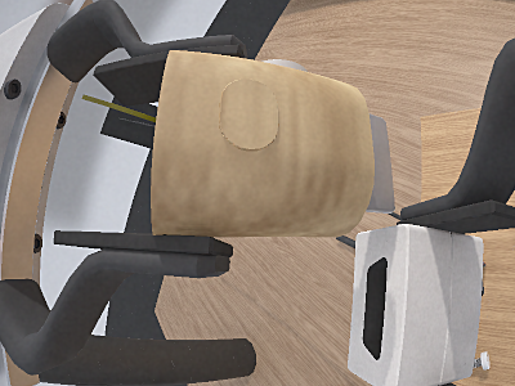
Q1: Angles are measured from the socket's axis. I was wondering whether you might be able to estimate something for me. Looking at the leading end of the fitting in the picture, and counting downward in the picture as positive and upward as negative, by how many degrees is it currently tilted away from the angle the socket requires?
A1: -4°
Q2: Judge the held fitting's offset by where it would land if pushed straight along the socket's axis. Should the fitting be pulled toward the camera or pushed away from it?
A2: pushed
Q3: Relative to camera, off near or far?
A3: Near
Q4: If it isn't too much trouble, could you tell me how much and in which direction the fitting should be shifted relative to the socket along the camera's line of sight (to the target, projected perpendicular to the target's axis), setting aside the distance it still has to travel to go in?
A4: 1.1 mm away from the camera
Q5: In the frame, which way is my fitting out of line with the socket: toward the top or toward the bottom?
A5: top
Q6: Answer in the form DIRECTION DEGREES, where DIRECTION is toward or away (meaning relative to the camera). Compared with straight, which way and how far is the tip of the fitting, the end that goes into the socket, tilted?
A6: away 8
